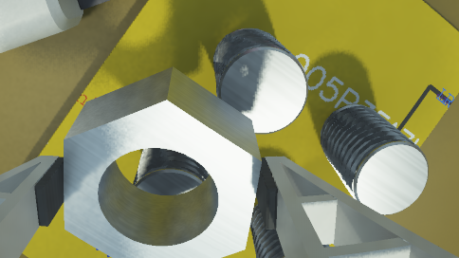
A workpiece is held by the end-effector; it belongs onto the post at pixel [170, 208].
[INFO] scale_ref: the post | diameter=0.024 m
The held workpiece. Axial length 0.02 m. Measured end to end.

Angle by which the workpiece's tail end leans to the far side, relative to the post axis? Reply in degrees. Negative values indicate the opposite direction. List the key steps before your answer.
Leading end at (164, 153)
20 mm back along its center line: (157, 199)
If it were straight, that would be at (157, 189)
The difference has a component of 9.8 px to the far side
At about 4.35 px/mm, that's 9.8 / 4.35 = 2.3 mm
Its tail end leans asin(2.3 / 20) = 7° that way, so its leading end points to the near side
Answer: 7
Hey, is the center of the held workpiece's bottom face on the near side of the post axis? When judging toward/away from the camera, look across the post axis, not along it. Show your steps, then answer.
Leading end at (164, 153), post at (170, 208)
Gap along the axis ≈ 9.4 mm
Pushed straight on, it lands at (167, 140)
Its miss has a component of 66.9 px to the near side
Scale that way ≈ 3.4 px/mm
Offset = 66.9 / 3.4 = 19.7 mm
Answer: yes
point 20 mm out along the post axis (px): (165, 247)
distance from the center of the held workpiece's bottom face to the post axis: 20.0 mm
